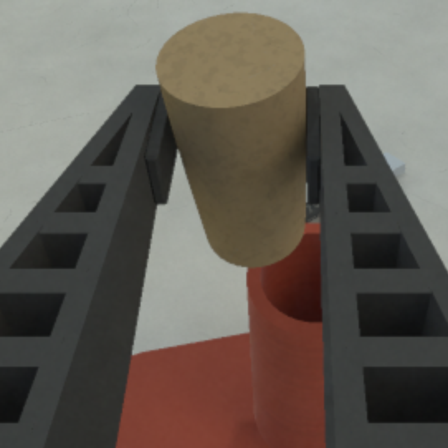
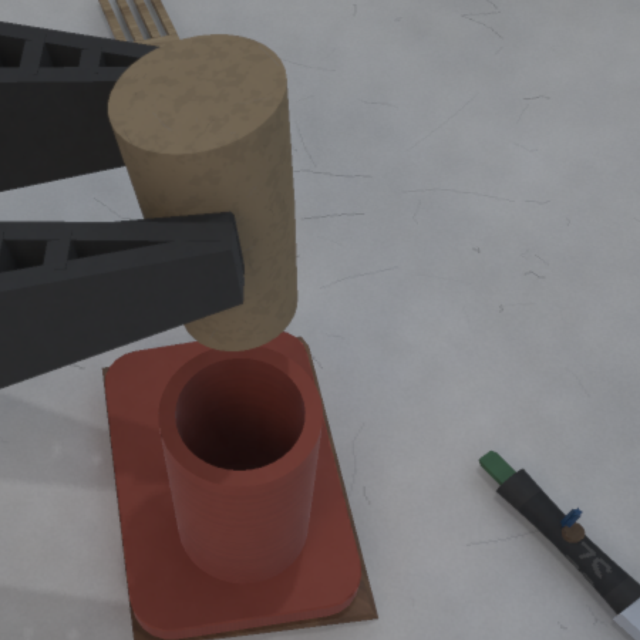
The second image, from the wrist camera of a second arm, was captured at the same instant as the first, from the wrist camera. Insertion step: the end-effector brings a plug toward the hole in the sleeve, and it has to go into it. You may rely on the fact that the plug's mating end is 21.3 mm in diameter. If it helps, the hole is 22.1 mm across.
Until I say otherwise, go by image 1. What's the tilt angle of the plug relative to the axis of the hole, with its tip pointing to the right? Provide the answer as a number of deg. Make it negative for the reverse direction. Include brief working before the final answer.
Tip at (255, 223)
30 mm back along its center line: (238, 109)
If it were straight, that would be at (250, 95)
The difference has a component of 10.6 px to the left
At about 6.09 px/mm, that's 10.6 / 6.09 = 1.7 mm
Its back end leans asin(1.7 / 30) = 3° that way, so its tip points to the right
Final answer: +3
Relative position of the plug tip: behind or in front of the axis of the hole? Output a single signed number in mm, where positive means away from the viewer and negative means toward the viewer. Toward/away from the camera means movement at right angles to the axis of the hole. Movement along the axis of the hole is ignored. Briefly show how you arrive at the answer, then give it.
Image 1: tip at (255, 223), hole at (314, 274)
Image 2: tip at (238, 304), hole at (239, 412)
Let g be the gap along the axis, d the offset away from image 1's camera, and s the offset to the right in image 1
s ≈ -11.5 mm
In image 1 it looks 8.8 mm out along the axis: 0.63 g + 0.78 d + 0.05 s = 8.8
In image 2 it looks 0.3 mm across the axis (right is positive): 1.0 d - 0.04 s = 0.3
Solving: g = 15.1 mm, d = -0.2 mm
Final answer: -0.2
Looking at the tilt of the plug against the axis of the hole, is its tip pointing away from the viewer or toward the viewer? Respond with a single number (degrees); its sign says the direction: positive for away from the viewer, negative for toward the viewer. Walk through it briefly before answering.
Tip at (255, 223)
30 mm back along its center line: (238, 109)
If it were straight, that would be at (250, 95)
The difference has a component of 12.6 px toward the viewer
At about 3.65 px/mm, that's 12.6 / 3.65 = 3.5 mm
Its back end leans asin(3.5 / 30) = 7° that way, so its tip points away from the viewer
Final answer: +7
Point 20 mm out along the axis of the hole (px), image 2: (237, 346)
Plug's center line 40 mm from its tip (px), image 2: (197, 99)
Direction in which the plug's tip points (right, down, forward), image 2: [0.20, 0.53, 0.82]
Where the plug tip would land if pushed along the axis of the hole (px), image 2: (239, 355)
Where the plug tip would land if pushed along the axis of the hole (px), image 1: (257, 276)
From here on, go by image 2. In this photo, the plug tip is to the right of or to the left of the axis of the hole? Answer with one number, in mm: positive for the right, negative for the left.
+0.3
